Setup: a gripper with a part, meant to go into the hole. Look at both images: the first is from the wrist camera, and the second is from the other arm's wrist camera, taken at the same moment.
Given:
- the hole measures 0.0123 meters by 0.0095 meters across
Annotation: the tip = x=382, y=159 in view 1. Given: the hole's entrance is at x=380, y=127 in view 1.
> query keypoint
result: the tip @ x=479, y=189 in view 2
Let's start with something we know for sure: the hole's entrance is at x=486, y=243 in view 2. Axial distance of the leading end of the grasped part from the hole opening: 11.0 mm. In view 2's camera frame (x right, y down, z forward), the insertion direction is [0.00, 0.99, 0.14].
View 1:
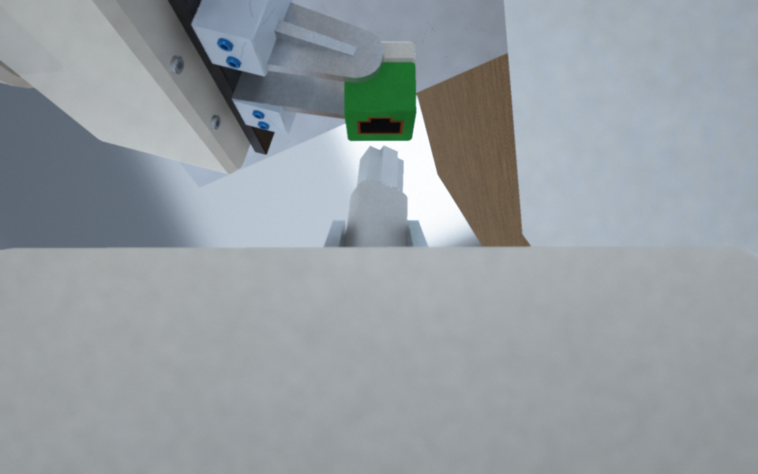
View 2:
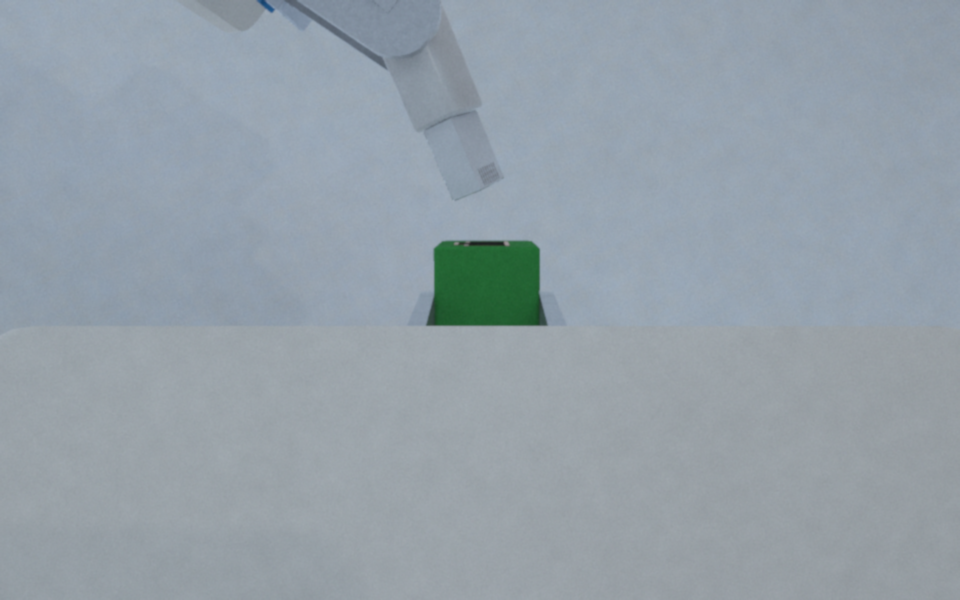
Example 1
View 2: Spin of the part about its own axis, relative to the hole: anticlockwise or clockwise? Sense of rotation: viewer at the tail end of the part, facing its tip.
clockwise
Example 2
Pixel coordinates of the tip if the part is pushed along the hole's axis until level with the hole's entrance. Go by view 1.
x=381, y=125
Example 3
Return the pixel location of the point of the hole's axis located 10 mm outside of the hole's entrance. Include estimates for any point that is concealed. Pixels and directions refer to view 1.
x=380, y=157
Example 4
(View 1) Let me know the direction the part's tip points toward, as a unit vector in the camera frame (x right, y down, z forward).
[0.05, -0.79, 0.61]
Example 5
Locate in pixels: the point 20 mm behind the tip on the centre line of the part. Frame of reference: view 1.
x=378, y=210
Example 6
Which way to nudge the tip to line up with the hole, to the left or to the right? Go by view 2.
right
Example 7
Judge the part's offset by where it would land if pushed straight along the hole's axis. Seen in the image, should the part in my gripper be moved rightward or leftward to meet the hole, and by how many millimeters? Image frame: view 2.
Rightward, 1.4 mm
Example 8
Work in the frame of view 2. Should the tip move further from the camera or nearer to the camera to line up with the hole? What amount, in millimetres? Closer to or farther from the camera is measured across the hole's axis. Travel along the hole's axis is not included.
0.5 mm nearer
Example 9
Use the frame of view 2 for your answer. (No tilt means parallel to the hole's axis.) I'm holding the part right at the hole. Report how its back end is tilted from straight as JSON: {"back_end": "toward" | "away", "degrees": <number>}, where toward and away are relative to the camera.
{"back_end": "toward", "degrees": 4}
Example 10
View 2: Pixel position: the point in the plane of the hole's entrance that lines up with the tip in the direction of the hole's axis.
x=479, y=243
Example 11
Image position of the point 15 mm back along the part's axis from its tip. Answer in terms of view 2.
x=450, y=119
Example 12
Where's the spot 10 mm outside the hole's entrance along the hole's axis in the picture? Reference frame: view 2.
x=486, y=194
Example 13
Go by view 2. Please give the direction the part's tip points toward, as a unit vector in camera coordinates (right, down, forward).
[0.39, 0.90, 0.19]
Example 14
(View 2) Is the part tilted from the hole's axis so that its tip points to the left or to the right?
right
